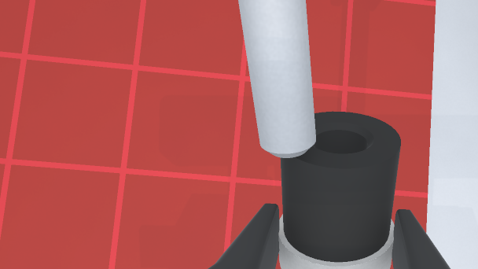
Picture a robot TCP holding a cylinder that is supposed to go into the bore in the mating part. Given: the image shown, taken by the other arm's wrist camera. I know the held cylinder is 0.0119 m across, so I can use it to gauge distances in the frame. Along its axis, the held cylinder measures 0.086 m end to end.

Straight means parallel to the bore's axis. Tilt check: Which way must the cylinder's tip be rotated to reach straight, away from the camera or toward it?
The tip must be rotated 1.9° away from the camera.

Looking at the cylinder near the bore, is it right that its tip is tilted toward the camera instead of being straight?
Yes

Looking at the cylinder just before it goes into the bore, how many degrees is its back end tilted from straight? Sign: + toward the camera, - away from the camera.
-1.9°

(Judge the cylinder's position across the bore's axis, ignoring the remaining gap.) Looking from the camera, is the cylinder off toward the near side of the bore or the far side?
Near side

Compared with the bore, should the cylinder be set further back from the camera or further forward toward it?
Further back

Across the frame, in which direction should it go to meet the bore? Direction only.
right

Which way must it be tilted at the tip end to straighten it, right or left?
left

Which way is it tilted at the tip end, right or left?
right
